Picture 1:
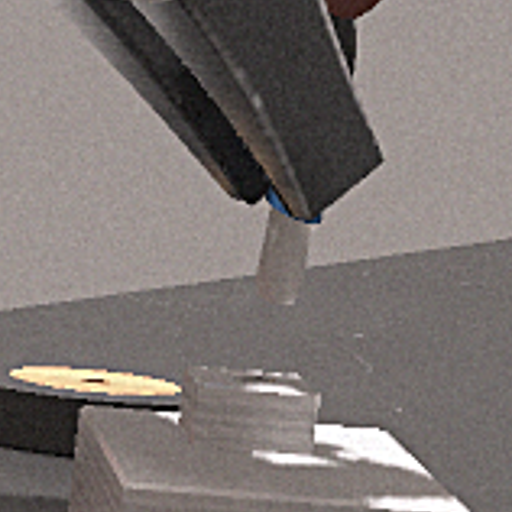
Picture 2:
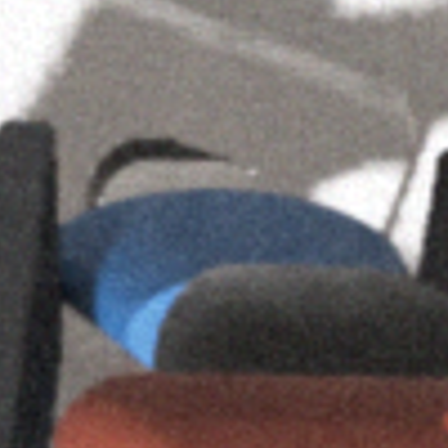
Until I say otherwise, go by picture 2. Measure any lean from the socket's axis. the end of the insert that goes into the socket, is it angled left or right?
left
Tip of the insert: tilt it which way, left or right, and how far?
10° to the right
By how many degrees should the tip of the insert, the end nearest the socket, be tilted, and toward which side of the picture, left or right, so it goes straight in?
10° to the right
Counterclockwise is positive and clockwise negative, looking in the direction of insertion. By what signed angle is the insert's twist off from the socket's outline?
+16°
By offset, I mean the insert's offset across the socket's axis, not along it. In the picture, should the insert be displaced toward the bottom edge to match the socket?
Yes
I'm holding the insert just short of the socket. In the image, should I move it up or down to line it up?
down
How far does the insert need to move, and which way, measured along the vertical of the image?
2.0 mm toward the bottom
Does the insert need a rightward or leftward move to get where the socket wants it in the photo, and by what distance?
Leftward, 0.7 mm
